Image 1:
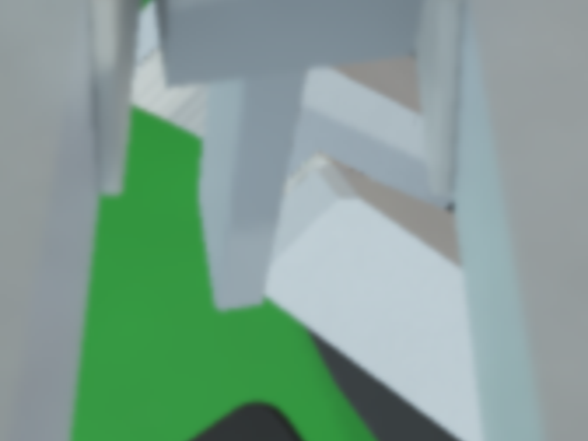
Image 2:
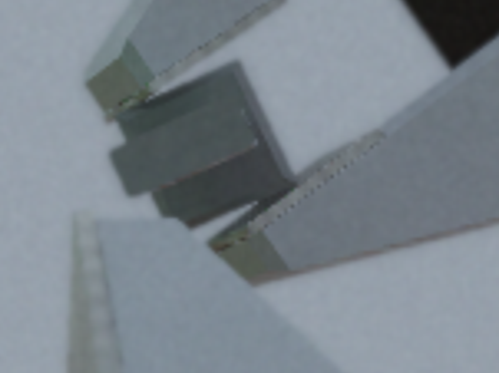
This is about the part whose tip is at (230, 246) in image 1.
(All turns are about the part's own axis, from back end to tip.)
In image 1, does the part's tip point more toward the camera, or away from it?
Away

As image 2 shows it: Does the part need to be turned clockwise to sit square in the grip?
No

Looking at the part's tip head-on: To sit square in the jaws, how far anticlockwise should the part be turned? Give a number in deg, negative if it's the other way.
10
